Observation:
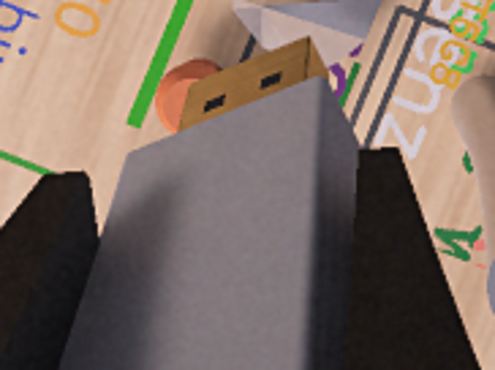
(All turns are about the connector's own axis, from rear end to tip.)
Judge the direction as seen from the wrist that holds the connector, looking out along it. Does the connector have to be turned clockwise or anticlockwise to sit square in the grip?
Clockwise
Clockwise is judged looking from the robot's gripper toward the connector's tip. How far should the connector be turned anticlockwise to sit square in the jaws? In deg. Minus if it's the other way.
-19
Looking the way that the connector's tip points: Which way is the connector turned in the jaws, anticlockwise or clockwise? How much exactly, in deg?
19 degrees anticlockwise
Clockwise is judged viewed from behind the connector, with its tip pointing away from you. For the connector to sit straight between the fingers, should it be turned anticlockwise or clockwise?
Clockwise
